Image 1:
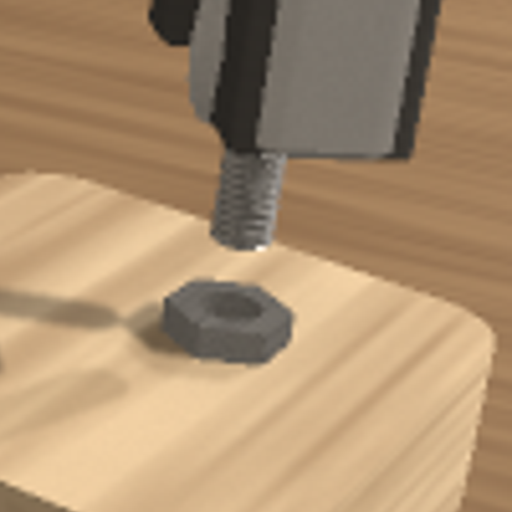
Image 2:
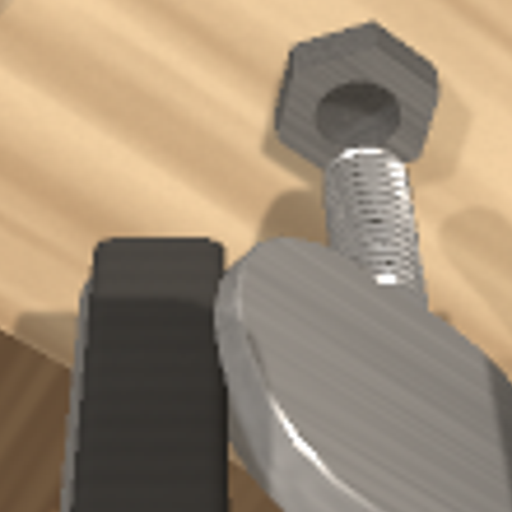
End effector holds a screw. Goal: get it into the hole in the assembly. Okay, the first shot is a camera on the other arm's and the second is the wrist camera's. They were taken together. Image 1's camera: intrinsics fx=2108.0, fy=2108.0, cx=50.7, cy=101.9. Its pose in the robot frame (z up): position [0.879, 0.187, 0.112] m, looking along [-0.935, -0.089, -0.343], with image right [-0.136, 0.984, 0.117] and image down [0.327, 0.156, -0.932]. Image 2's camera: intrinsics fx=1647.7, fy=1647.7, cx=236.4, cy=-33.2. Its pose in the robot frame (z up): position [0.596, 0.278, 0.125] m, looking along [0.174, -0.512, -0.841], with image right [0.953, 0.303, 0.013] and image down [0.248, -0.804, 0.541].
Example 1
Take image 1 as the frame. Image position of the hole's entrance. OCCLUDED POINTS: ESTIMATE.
(230, 305)
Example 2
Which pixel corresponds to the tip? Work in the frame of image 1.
(240, 239)
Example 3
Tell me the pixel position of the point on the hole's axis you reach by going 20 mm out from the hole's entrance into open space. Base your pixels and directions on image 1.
(254, 157)
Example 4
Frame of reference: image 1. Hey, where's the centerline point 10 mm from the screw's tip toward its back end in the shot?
(253, 164)
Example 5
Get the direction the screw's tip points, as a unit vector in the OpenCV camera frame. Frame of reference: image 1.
[-0.12, 0.93, 0.34]
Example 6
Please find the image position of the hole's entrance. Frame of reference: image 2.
(357, 116)
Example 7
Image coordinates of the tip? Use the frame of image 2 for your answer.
(365, 178)
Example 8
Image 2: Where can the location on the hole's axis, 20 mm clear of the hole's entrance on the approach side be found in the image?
(375, 261)
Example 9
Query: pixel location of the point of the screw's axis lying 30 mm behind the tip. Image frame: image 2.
(396, 436)
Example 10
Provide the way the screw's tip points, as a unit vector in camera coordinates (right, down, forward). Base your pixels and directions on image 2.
[-0.01, -0.54, 0.84]
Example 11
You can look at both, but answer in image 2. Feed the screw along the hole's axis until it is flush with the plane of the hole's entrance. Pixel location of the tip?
(357, 116)
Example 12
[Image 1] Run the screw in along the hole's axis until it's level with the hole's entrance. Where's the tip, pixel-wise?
(230, 305)
